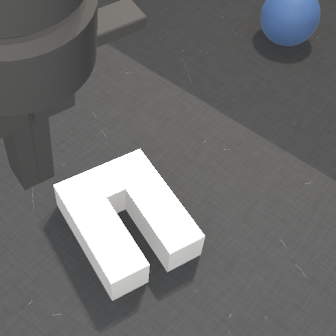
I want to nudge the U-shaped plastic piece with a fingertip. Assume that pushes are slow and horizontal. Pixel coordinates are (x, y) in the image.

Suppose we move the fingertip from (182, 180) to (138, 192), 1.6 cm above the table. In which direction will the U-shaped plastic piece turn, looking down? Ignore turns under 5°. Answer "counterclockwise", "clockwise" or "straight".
counterclockwise
